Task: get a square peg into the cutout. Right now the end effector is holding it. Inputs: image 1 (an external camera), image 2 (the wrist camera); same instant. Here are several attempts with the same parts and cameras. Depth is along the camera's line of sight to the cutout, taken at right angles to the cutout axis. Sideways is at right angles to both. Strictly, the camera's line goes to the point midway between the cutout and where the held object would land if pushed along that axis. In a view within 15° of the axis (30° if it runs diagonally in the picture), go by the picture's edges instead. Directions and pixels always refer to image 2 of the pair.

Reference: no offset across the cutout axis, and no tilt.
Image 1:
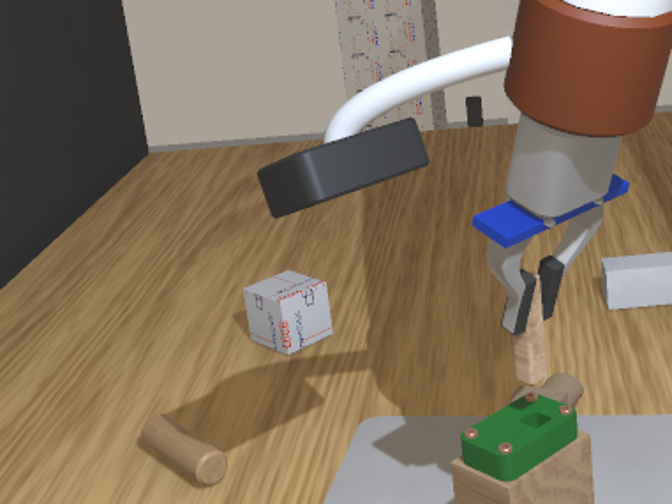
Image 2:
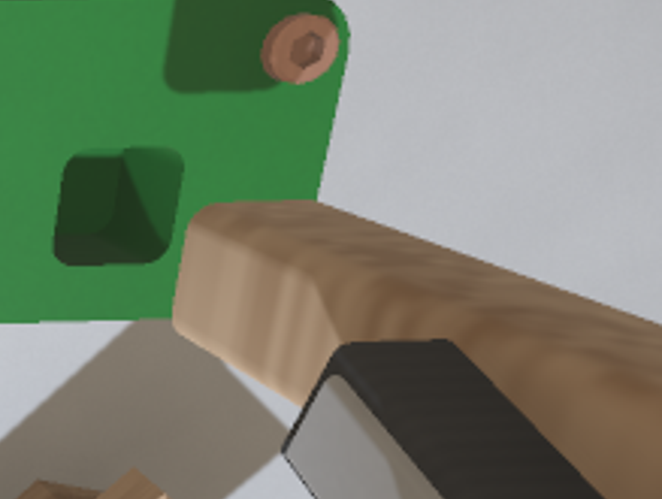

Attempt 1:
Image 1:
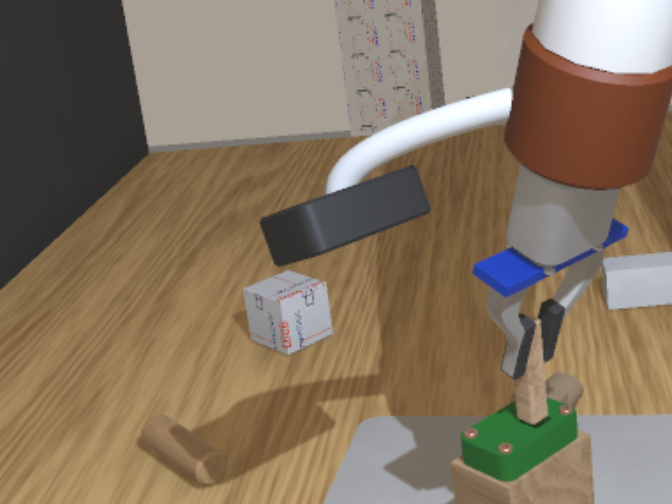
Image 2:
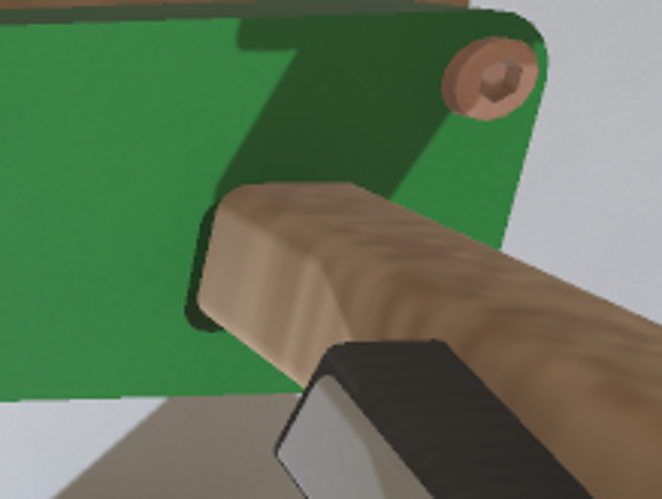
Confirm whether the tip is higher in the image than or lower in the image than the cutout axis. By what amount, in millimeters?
2 mm higher
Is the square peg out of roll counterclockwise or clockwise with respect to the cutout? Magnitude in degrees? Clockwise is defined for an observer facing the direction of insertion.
0 deg
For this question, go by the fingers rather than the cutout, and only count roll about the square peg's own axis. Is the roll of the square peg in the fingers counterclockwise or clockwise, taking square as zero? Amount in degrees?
0 deg
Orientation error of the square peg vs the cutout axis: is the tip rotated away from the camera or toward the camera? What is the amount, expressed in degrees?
2 deg away
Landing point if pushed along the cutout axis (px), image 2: [267, 245]

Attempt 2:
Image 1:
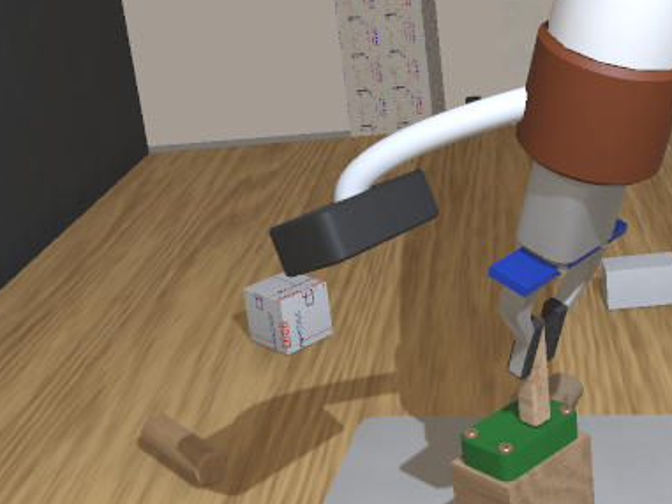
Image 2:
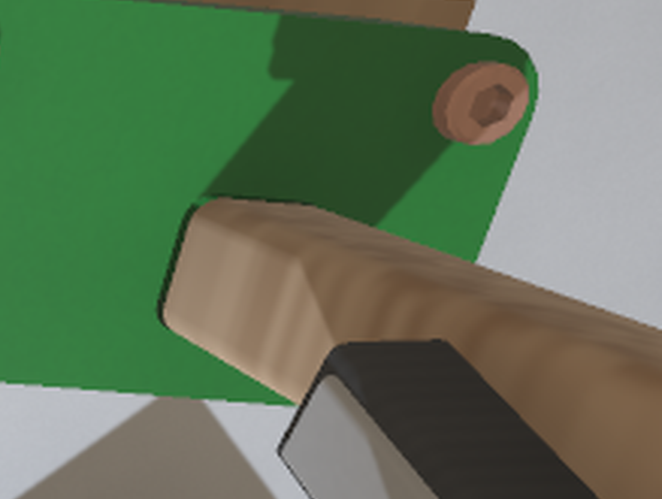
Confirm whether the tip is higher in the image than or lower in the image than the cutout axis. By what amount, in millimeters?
0 mm
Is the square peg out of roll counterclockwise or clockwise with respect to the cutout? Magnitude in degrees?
0 deg
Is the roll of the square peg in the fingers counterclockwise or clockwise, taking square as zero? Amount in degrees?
7 deg clockwise
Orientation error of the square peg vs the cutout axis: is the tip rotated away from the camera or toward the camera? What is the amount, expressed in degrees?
1 deg toward
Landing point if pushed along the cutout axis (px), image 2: [238, 267]

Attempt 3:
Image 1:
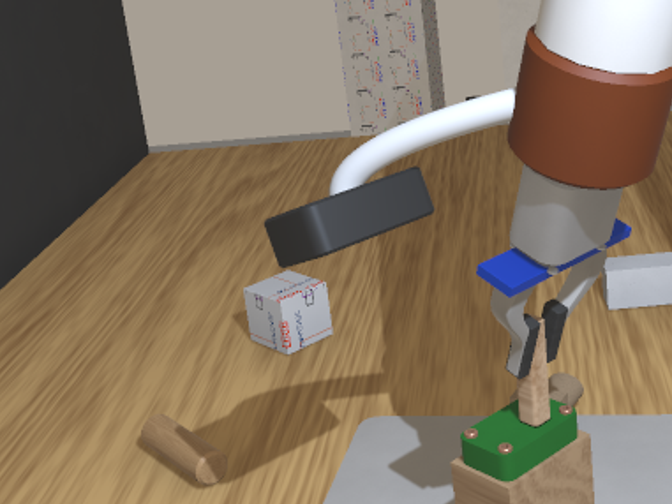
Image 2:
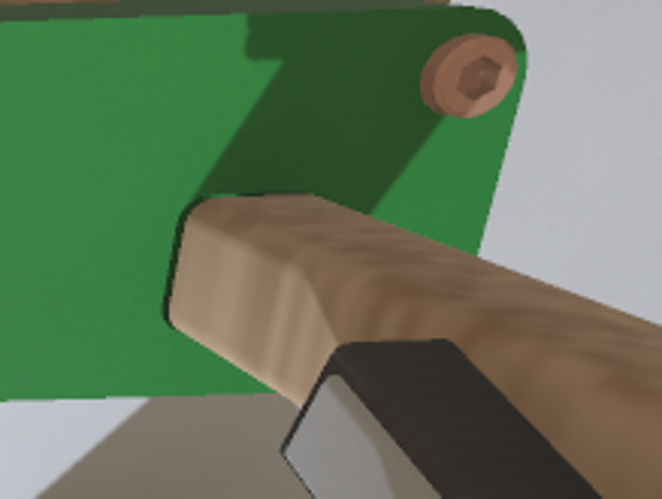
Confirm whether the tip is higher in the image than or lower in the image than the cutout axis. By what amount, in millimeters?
0 mm
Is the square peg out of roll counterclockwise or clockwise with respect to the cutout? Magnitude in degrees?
0 deg
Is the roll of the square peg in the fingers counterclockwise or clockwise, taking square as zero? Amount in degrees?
0 deg
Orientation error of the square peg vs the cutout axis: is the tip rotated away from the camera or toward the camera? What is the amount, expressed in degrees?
1 deg toward
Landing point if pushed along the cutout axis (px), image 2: [241, 261]

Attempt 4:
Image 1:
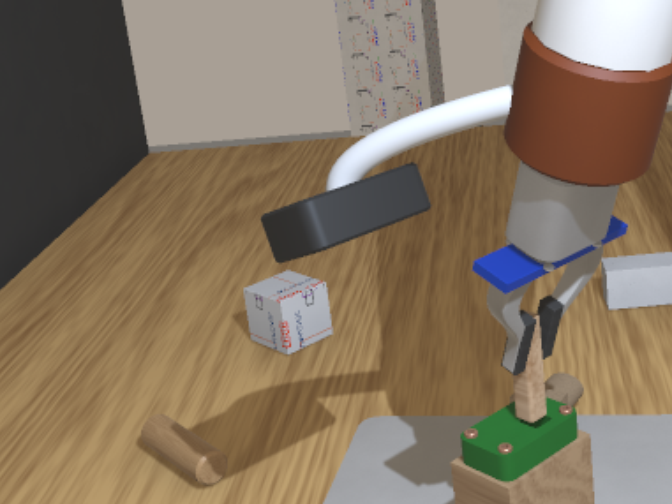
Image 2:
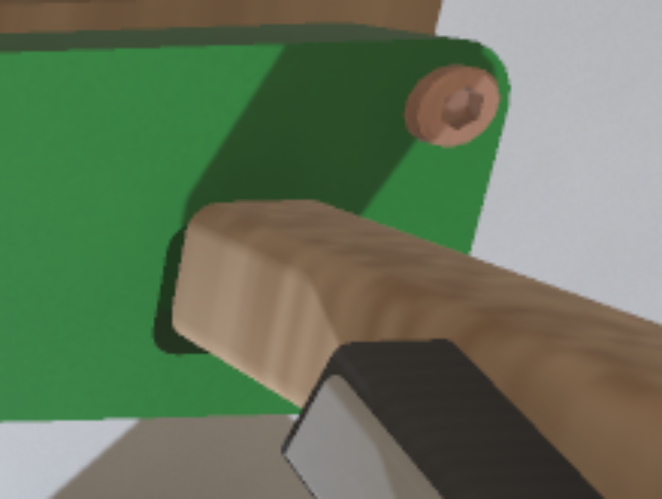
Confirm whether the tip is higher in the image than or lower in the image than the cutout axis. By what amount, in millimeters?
2 mm higher
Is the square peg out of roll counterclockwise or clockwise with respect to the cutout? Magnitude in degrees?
0 deg
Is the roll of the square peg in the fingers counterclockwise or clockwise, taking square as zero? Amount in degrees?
0 deg
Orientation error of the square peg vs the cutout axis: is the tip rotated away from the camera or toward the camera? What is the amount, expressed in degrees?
0 deg
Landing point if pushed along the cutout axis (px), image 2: [234, 263]

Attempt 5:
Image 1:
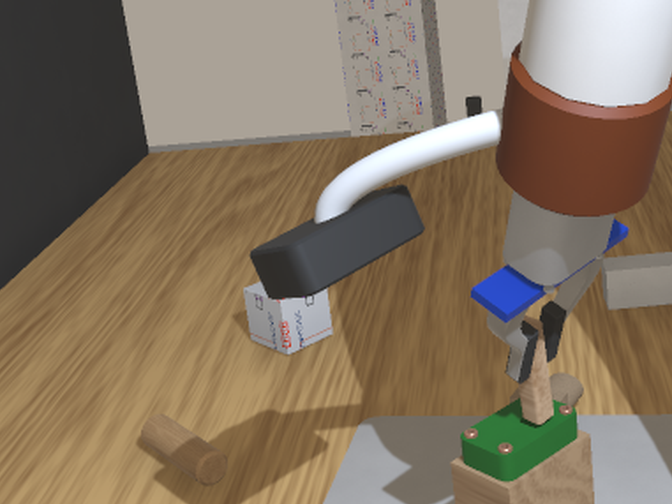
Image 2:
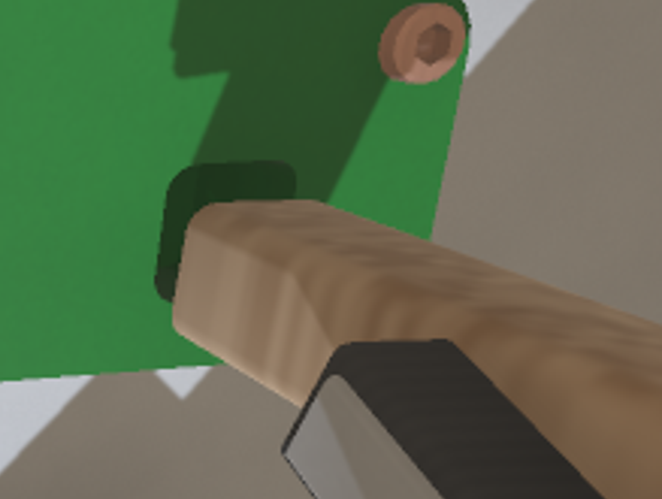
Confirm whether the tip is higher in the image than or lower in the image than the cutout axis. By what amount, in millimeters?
2 mm lower
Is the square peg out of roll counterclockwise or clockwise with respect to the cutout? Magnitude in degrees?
0 deg
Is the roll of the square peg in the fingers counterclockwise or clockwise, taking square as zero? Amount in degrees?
0 deg
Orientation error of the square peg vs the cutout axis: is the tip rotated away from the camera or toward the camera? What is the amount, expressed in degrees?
6 deg away
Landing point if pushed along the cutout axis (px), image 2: [220, 260]
